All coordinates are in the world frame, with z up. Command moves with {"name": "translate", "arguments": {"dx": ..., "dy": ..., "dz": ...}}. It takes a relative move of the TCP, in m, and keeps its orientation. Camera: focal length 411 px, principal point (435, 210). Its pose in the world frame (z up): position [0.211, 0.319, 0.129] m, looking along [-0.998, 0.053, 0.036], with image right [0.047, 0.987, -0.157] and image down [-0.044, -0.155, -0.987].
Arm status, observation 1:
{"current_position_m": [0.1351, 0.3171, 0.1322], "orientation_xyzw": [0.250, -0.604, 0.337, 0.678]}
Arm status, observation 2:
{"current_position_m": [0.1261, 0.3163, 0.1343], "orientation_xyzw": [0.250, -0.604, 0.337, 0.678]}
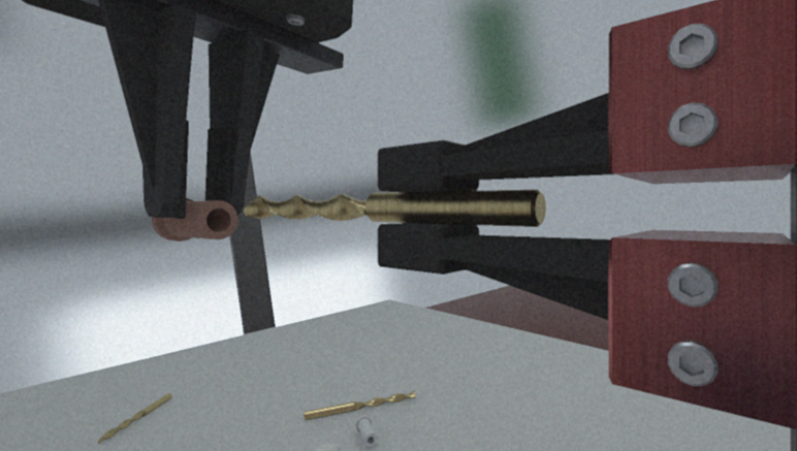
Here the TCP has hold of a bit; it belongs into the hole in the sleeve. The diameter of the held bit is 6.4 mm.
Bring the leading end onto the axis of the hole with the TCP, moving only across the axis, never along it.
{"name": "translate", "arguments": {"dx": 0.0027, "dy": -0.0028, "dz": -0.0036}}
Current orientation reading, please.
[0.250, -0.604, 0.337, 0.678]
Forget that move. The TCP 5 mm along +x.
{"name": "translate", "arguments": {"dx": 0.0050, "dy": 0.0000, "dz": 0.0000}}
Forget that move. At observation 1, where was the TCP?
[0.1351, 0.3171, 0.1322]
